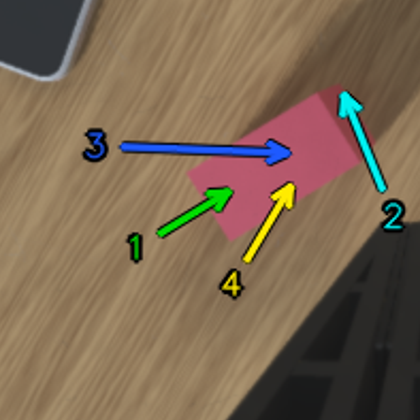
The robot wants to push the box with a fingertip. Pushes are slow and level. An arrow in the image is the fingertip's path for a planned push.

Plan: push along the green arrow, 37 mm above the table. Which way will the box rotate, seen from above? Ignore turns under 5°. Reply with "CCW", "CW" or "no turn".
no turn
